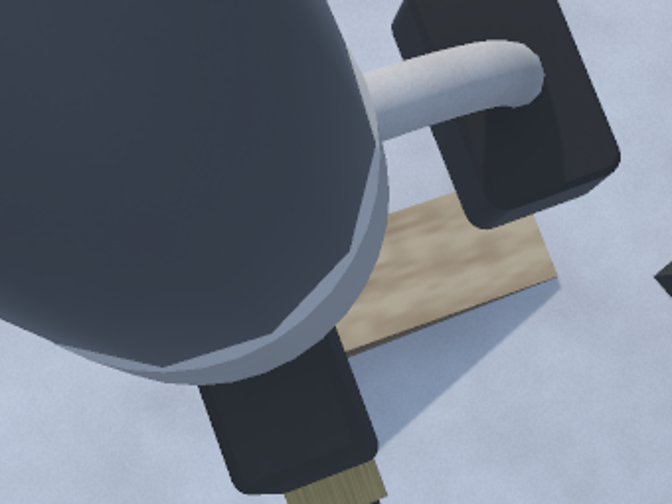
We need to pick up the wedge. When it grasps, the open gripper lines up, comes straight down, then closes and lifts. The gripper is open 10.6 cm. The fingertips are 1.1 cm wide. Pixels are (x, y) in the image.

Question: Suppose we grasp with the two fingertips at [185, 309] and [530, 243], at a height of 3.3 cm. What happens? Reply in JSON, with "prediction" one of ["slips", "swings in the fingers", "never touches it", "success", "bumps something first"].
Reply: {"prediction": "never touches it"}
